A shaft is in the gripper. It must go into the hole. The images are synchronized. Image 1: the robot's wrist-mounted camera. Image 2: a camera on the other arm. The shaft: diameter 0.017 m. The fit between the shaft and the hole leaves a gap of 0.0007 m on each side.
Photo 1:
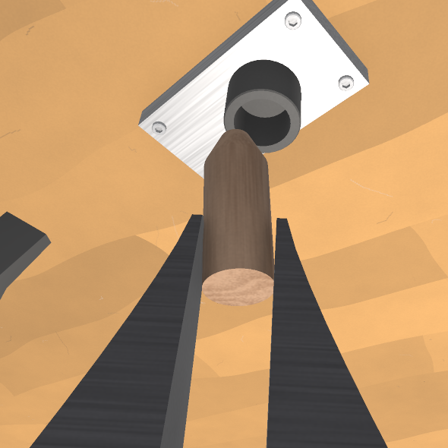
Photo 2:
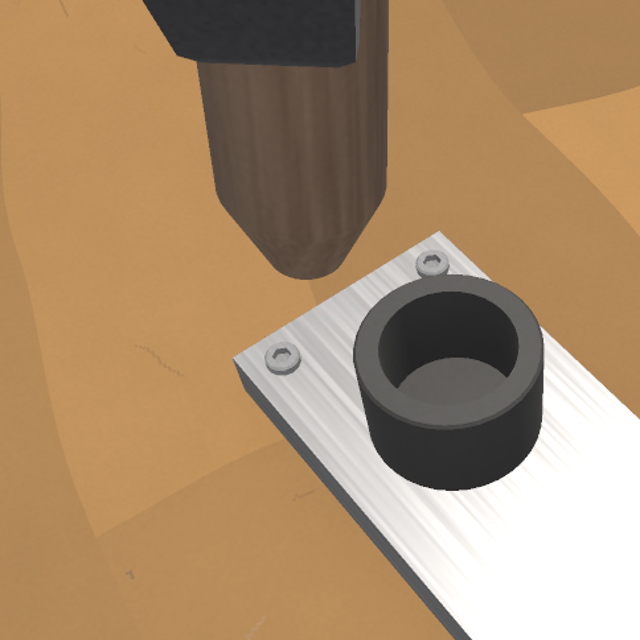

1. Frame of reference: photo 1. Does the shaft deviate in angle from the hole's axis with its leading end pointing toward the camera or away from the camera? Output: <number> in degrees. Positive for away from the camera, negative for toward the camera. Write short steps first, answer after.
Leading end at (235, 140)
30 mm back along its center line: (237, 227)
If it were straight, that would be at (225, 219)
The difference has a component of 8.1 px away from the camera
At about 2.8 px/mm, that's 8.1 / 2.8 = 2.9 mm
Its tail end leans asin(2.9 / 30) = 6° that way, so its leading end points toward the camera
=> -6

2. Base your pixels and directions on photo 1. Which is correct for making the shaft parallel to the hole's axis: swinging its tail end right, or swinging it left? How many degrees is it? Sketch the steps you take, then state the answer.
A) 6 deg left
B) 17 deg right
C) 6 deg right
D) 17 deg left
Leading end at (235, 140)
30 mm back along its center line: (237, 227)
If it were straight, that would be at (225, 219)
The difference has a component of 12.1 px right
At about 4.1 px/mm, that's 12.1 / 4.1 = 3.0 mm
Its tail end leans asin(3.0 / 30) = 6° that way, so its leading end points left
=> A

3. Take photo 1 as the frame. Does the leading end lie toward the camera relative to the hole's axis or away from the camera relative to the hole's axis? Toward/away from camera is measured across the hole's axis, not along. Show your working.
Photo 1: leading end at (235, 140), hole at (262, 123)
Photo 2: leading end at (306, 252), hole at (448, 346)
Let g be the gap along the axis, d the offset away from photo 1's camera, and s the offset to the right in photo 1
s ≈ -7.4 mm
In photo 1 it looks 5.0 mm out along the axis: 0.6 g + 0.8 d + 0.03 s = 5.0
In photo 2 it looks -14.2 mm across the axis (right is positive): 0.97 d + 0.23 s = -14.2
Solving: g = 25.9 mm, d = -12.9 mm
=> toward

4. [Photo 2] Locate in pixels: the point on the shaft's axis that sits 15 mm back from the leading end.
(299, 141)

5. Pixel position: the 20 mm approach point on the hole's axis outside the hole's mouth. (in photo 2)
(438, 244)

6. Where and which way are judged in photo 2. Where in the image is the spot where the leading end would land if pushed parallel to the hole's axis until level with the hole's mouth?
(340, 383)

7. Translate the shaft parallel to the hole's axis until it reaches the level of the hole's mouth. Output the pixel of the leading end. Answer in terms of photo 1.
(241, 86)

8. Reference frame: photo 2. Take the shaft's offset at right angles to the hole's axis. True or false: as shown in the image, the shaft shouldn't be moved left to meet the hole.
True
